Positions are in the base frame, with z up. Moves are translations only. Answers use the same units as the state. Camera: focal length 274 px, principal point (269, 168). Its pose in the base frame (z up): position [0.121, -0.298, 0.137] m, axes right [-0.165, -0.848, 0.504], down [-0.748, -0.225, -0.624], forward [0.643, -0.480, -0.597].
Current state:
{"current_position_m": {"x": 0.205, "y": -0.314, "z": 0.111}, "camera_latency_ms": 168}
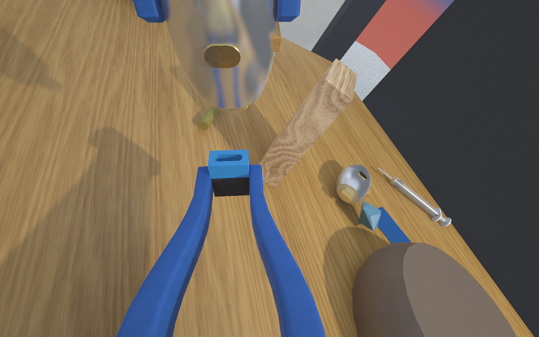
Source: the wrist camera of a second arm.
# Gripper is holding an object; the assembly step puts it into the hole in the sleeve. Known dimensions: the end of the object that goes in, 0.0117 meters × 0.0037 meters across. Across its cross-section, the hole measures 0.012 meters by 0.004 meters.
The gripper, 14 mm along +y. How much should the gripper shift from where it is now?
{"x": 0.000, "y": 0.014, "z": 0.000}
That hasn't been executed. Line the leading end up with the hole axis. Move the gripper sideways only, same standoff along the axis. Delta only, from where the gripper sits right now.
{"x": -0.006, "y": 0.004, "z": -0.002}
